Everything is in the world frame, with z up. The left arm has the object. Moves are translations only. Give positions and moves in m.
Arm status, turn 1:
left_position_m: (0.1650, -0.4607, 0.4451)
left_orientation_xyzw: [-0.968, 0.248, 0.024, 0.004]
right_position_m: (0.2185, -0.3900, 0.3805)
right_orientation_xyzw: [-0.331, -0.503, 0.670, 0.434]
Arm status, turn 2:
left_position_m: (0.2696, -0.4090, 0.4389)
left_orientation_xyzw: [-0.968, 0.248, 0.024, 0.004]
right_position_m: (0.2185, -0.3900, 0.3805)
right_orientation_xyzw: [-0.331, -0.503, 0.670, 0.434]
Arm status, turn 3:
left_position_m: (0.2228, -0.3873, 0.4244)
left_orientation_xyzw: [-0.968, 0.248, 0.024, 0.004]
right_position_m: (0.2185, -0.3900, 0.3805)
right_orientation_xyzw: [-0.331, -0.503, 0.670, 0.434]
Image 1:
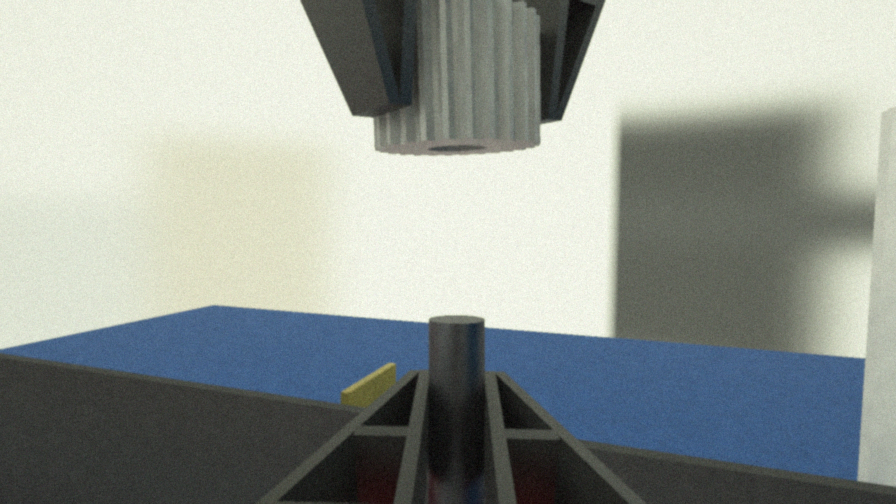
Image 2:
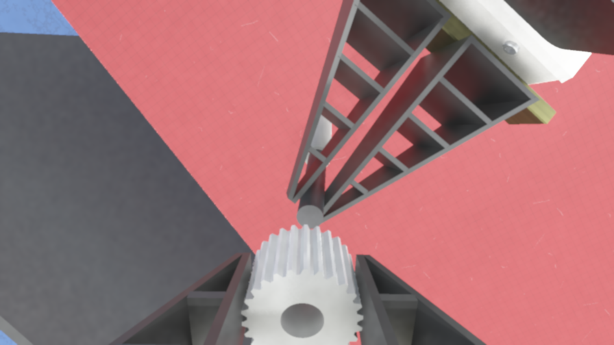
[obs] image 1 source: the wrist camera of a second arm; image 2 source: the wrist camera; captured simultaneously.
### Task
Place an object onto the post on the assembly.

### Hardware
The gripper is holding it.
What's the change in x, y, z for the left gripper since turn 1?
(0.0578, 0.0734, -0.0207)
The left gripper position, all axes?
(0.2228, -0.3873, 0.4244)
